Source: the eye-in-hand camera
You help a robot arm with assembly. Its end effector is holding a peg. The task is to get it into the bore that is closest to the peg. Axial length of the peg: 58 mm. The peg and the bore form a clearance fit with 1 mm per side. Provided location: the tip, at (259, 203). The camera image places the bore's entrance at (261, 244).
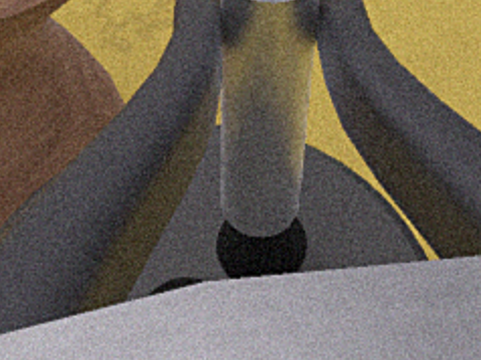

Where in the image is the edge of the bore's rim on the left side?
(216, 252)
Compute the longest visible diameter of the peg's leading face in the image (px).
64 px
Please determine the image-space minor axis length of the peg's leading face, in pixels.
59 px
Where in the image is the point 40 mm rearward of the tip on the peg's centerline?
(267, 46)
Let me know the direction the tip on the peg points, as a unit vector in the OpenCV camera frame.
[-0.01, 0.67, 0.75]
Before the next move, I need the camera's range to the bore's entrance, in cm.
19.0 cm
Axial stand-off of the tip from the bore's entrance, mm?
6.1 mm
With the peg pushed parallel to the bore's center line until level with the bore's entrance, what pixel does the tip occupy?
(262, 222)
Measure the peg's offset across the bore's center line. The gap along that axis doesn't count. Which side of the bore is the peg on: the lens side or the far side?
the far side
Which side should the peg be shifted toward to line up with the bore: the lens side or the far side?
the lens side
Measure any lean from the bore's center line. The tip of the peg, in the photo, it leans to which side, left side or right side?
left
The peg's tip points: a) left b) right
a
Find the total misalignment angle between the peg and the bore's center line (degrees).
5°
